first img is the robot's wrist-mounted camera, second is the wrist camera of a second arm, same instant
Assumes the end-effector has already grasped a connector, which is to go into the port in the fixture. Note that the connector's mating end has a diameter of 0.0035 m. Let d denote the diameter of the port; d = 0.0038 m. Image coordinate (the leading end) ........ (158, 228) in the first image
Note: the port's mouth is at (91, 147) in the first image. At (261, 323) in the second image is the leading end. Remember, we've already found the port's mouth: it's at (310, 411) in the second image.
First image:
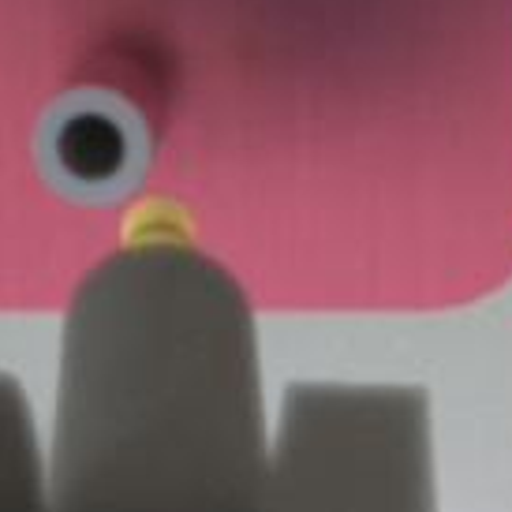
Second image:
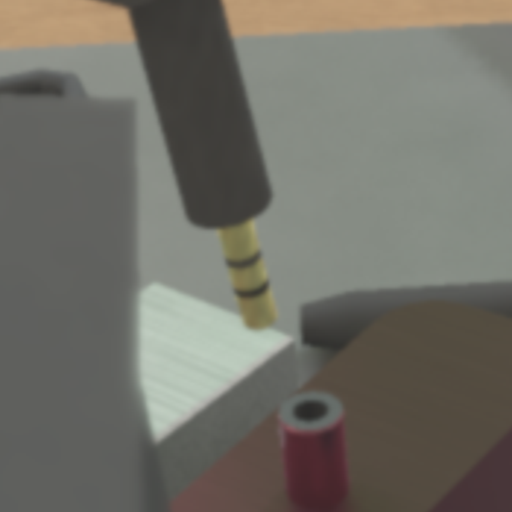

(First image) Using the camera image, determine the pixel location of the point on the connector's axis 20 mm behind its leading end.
(160, 386)
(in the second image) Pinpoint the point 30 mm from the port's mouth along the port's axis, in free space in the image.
(286, 153)
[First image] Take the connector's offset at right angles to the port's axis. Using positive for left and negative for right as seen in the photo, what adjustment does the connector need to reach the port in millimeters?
+4.8 mm
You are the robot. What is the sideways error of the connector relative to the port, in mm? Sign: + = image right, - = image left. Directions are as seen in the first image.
+4.8 mm
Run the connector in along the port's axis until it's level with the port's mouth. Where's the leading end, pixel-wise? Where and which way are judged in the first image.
(181, 169)
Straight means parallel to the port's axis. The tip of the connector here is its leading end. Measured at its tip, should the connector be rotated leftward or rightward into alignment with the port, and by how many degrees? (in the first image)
Rightward, 5°
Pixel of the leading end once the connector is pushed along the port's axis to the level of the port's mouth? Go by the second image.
(272, 432)
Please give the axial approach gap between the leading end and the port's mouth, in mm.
13.2
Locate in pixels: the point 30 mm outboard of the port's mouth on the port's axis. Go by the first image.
(7, 294)
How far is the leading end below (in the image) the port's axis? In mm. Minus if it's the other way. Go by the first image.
+1.2
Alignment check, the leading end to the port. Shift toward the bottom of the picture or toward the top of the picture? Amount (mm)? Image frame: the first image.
1.2 mm up
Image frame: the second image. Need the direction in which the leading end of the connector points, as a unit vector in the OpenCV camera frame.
[0.24, 0.80, 0.55]
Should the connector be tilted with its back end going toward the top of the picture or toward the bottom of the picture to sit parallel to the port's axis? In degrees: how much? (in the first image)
6° up
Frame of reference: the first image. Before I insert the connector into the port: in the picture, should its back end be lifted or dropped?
Lifted
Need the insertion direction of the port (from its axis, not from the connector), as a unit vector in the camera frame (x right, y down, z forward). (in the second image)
[0.11, 0.83, 0.55]
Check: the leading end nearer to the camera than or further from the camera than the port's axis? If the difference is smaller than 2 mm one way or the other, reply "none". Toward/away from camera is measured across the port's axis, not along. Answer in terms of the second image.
nearer
